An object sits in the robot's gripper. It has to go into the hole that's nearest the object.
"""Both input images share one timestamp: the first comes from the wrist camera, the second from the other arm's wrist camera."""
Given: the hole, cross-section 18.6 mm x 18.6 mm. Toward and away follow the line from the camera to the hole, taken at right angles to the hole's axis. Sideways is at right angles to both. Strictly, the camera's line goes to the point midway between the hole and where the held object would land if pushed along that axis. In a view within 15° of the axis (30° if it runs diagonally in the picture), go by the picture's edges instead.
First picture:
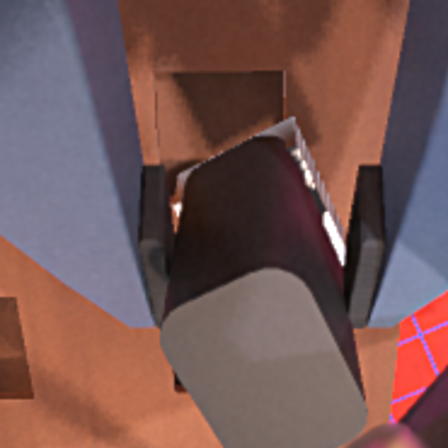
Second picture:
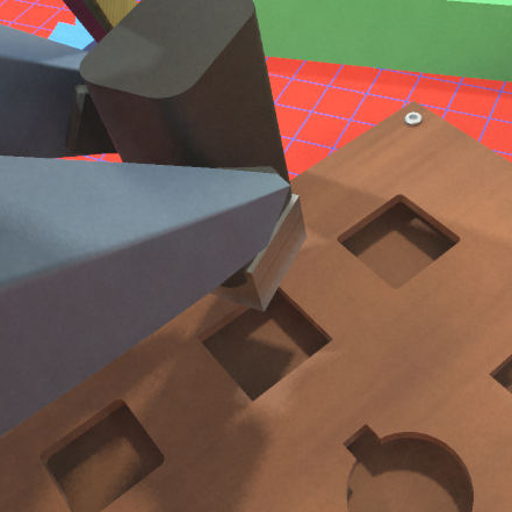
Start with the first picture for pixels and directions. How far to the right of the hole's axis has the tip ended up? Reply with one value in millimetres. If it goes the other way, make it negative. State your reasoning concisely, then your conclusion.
Tip at (263, 199), hole at (221, 139)
Gap along the axis ≈ 15.1 mm
Pushed straight in, it lands at (258, 161)
Its miss has a component of 36.0 px right
Scale that way ≈ 6.74 px/mm
Offset = 36.0 / 6.74 = 5.3 mm
Answer: 5.3

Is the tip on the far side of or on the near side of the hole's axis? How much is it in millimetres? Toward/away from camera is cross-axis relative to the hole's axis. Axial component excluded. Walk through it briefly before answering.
The first picture: tip at (263, 199), hole at (221, 139)
The second picture: tip at (244, 262), hole at (264, 337)
Let g be the gap along the axis, d the offset away from the first picture's camera, and s the offset to the right in the first picture
s ≈ 5.3 mm
In the first picture it looks 7.7 mm out along the axis: 0.3 g + 0.95 d - 0.06 s = 7.7
In the second picture it looks 13.7 mm out along the axis: 0.56 g + 0.32 d + 0.77 s = 13.7
Solving: g = 15.1 mm, d = 3.7 mm
Answer: 3.7 mm to the far side

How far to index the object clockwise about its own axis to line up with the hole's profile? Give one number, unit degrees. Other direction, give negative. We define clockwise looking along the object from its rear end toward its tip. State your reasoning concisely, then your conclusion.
Across its tip, its midline runs from (211, 225) to (316, 173)
Matched to the hole, that would run from (204, 199) to (321, 199)
So it's rolled about 26° counterclockwise
Answer: 26

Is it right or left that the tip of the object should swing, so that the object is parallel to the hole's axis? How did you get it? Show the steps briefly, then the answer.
Tip at (263, 199)
30 mm back along its center line: (265, 303)
If it were straight, that would be at (274, 303)
The difference has a component of 9.6 px left
At about 9.07 px/mm, that's 9.6 / 9.07 = 1.1 mm
Its rear end leans asin(1.1 / 30) = 2° that way, so its tip points right
Answer: Left

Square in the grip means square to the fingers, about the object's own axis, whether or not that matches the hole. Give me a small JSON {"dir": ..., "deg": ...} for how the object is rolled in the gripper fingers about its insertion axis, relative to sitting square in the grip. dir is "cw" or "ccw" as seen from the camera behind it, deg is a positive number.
{"dir": "ccw", "deg": 26}

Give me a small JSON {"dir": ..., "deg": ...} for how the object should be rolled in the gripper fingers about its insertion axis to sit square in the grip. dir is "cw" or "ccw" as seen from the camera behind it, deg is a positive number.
{"dir": "cw", "deg": 26}
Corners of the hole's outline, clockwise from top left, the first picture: (153, 72), (285, 70), (282, 200), (161, 202)
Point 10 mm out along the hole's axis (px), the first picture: (221, 163)
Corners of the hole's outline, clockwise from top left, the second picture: (196, 336), (274, 281), (333, 339), (252, 401)
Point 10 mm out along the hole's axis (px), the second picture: (253, 308)
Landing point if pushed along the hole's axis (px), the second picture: (261, 310)
